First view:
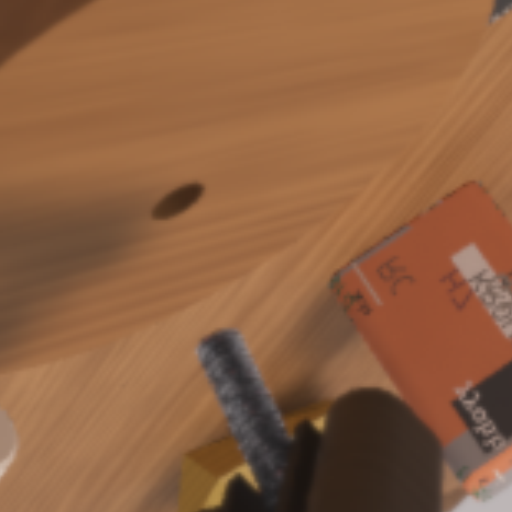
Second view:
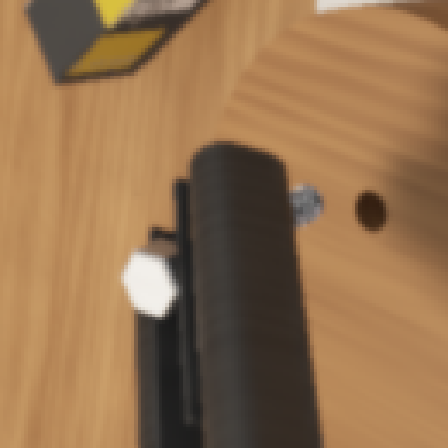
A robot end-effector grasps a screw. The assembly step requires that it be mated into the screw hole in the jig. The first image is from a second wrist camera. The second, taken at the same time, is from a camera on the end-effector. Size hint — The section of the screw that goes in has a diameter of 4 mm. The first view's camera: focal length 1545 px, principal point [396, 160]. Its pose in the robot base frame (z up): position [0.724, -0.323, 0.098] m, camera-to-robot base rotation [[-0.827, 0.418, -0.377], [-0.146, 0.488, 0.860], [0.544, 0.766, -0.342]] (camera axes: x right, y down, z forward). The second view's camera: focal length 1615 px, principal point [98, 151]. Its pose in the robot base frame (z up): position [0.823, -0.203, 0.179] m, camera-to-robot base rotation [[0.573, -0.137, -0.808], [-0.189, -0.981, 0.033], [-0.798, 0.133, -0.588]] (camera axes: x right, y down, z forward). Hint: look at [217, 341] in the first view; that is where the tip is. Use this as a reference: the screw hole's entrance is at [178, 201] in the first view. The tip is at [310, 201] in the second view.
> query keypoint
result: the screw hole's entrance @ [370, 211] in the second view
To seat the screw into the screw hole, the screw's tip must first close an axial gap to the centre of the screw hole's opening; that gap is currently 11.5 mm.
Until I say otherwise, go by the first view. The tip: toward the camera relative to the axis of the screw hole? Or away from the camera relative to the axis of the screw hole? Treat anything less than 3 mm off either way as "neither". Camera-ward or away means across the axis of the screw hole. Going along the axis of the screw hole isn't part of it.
neither
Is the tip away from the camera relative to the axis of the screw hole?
yes
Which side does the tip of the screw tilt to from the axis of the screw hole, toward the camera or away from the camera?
away
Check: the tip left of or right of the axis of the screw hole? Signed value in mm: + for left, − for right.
3.4
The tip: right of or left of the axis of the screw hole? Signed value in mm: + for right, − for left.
-3.4
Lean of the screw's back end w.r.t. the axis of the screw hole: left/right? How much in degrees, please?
left, 6 degrees
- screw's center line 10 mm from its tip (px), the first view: [265, 443]
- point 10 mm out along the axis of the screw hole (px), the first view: [240, 298]
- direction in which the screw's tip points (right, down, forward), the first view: [-0.43, -0.73, 0.53]
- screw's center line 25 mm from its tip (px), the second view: [163, 277]
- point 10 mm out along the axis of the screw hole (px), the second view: [307, 225]
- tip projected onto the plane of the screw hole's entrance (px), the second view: [383, 185]
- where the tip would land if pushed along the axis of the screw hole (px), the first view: [147, 230]
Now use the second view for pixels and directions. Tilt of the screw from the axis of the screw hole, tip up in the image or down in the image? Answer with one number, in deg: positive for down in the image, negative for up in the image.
-10
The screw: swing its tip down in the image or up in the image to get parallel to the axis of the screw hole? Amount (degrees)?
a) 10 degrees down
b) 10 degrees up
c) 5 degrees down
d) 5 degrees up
a
